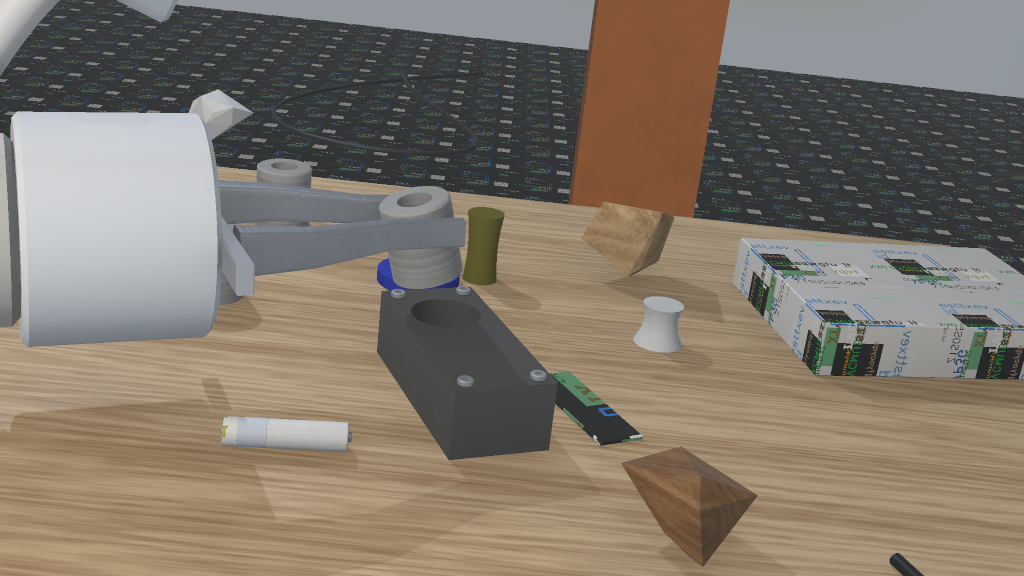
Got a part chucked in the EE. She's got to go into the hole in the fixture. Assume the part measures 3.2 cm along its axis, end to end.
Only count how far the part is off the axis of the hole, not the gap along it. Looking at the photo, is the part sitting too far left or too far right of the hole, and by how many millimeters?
Too far left, 8.8 mm
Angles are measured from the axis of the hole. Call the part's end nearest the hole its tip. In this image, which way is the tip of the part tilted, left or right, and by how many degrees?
Right, 14.0 degrees
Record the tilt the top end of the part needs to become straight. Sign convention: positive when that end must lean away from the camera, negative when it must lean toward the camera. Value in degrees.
5.2°
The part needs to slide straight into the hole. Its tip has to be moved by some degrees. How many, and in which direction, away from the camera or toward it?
5.2 degrees, toward the camera.
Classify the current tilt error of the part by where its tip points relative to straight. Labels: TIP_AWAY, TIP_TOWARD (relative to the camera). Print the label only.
TIP_AWAY
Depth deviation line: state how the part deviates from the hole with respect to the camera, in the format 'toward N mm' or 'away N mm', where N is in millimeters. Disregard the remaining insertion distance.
away 2.1 mm
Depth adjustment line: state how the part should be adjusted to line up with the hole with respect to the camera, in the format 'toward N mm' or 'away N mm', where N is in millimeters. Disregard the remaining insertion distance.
toward 2.1 mm
